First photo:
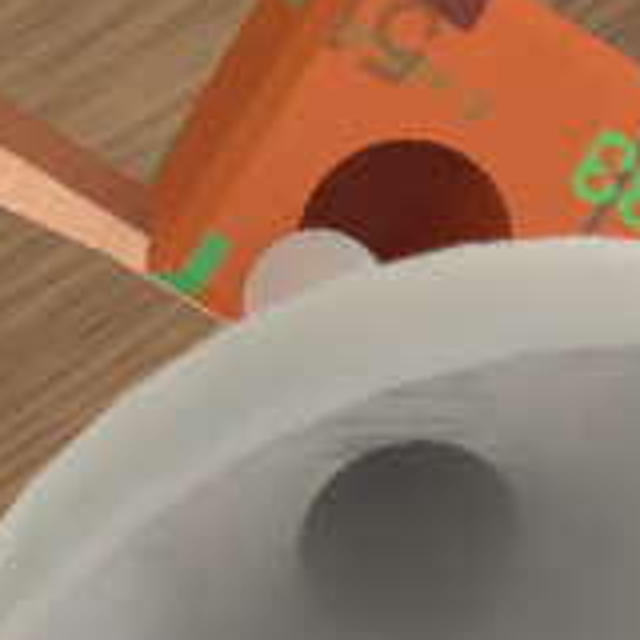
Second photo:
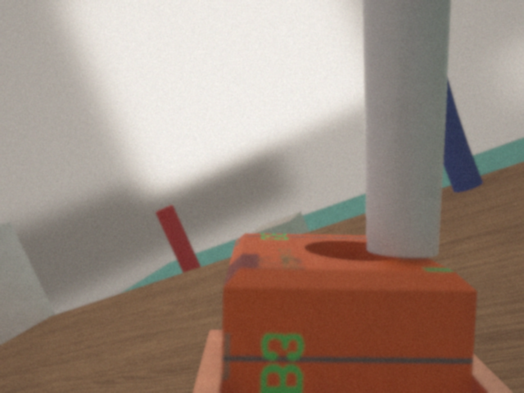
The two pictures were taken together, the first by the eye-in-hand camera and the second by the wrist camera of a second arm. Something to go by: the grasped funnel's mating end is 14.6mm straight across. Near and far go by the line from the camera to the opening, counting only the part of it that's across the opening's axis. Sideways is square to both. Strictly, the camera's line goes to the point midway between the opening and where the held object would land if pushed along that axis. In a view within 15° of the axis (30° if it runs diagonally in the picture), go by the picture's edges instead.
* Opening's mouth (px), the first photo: (404, 245)
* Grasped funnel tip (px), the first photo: (315, 299)
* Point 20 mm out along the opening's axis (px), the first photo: (439, 316)
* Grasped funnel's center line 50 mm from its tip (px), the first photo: (415, 553)
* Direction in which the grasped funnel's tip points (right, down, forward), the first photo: [-0.08, -0.18, 0.98]
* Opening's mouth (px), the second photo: (352, 249)
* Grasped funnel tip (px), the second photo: (401, 250)
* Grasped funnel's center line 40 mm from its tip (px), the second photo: (404, 17)
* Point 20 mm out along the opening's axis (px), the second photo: (356, 140)
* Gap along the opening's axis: 0.8 mm
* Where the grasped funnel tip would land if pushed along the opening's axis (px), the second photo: (401, 255)
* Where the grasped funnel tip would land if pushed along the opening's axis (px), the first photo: (314, 296)

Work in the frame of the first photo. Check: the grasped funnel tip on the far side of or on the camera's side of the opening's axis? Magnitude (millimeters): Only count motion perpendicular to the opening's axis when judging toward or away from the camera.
Far side, 1.5 mm

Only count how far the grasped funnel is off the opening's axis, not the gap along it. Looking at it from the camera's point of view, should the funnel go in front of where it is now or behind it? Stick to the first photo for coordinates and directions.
front

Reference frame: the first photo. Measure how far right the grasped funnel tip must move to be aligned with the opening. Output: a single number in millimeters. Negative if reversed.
8.4

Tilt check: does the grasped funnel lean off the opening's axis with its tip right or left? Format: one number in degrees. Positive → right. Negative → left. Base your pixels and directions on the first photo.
-2

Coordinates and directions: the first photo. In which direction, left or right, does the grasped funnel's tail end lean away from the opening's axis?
Right

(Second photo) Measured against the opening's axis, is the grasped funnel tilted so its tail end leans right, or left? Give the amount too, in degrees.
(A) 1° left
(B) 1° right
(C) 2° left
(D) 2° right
C

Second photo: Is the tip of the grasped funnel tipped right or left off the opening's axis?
Right
